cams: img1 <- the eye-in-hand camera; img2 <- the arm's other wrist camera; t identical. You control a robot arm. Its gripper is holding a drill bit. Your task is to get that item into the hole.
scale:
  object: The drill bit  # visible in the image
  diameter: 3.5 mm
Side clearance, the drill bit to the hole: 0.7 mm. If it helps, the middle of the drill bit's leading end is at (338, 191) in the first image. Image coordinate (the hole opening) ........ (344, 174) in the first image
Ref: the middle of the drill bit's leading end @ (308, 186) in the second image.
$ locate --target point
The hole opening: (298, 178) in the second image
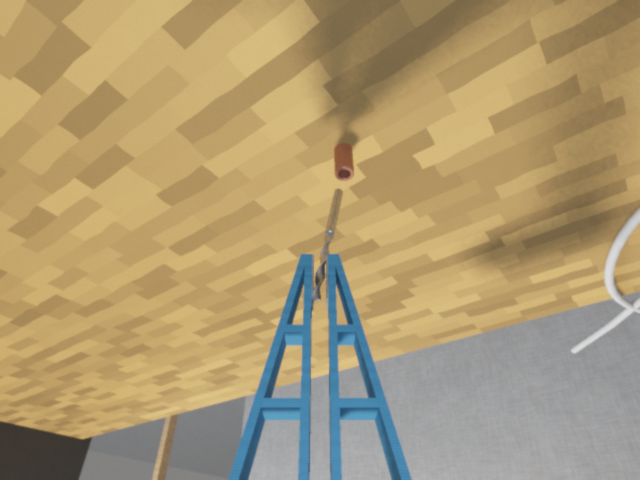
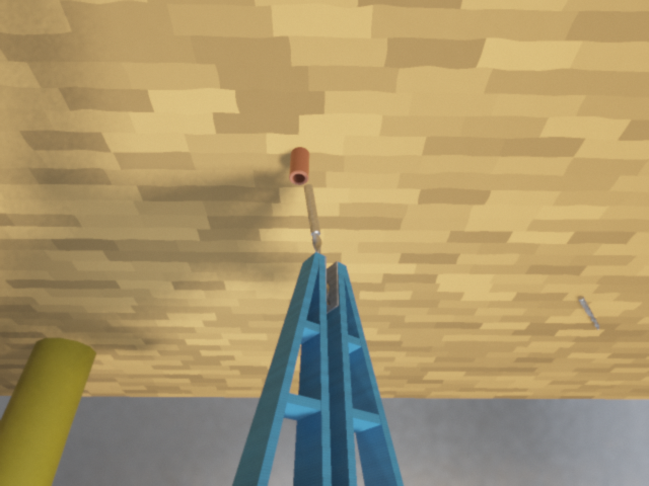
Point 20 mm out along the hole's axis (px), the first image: (346, 211)
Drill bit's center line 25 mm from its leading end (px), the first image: (328, 239)
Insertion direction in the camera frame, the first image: [0.00, -0.78, 0.63]
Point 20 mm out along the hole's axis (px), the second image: (296, 216)
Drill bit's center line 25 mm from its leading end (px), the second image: (316, 240)
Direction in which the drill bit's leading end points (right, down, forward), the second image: [-0.14, -0.83, 0.53]
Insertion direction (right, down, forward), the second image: [0.00, -0.78, 0.63]
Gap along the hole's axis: 5.9 mm
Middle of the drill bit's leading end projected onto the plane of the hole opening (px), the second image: (308, 176)
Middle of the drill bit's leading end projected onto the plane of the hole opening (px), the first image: (338, 180)
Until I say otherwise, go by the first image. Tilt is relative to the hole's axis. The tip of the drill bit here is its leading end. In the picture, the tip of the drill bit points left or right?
right
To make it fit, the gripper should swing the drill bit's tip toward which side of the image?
Left
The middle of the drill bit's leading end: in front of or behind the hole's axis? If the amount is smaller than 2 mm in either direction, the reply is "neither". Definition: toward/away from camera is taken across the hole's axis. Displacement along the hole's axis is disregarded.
Behind
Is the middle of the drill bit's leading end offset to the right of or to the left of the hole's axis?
Left
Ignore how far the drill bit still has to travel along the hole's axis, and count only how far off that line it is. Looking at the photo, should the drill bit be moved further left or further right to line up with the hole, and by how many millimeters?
Further right, 2.5 mm
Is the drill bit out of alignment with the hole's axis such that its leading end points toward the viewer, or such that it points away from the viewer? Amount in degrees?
1° away
